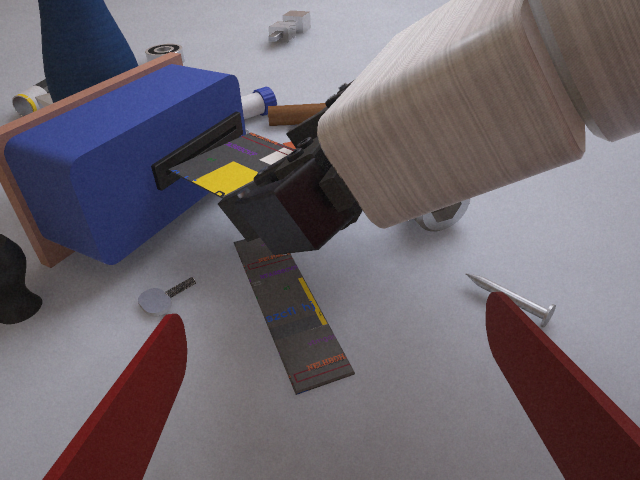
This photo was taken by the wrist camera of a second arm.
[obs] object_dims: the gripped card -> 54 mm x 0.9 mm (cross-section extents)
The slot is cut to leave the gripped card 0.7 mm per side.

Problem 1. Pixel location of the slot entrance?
(204, 148)
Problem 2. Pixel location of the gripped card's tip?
(212, 150)
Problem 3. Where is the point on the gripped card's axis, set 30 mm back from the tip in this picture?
(252, 168)
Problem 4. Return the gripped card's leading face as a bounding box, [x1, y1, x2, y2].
[170, 132, 249, 169]
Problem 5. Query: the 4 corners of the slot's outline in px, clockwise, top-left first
(166, 171), (235, 125), (236, 129), (167, 175)
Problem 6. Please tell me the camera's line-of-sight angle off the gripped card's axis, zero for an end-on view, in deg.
43°
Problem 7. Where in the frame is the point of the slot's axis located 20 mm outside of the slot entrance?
(235, 156)
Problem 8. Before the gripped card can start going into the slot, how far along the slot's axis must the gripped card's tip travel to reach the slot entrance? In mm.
5.4 mm
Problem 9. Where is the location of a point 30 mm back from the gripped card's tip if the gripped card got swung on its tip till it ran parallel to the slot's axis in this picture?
(260, 162)
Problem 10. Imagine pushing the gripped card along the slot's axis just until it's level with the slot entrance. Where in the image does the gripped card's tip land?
(203, 148)
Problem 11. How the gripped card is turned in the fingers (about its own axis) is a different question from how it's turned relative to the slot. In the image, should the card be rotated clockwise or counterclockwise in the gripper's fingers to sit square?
counterclockwise
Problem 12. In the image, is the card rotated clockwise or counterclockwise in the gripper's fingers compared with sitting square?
clockwise
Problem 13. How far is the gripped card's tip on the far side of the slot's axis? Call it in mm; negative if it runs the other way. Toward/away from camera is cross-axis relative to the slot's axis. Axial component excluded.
-0.2
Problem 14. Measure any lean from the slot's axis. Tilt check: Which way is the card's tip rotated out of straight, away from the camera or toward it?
The tip is rotated 9° away from the camera.
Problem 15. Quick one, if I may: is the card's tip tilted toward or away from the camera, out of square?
Away
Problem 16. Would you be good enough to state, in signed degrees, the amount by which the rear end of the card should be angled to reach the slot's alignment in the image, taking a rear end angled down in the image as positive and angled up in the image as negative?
-7°
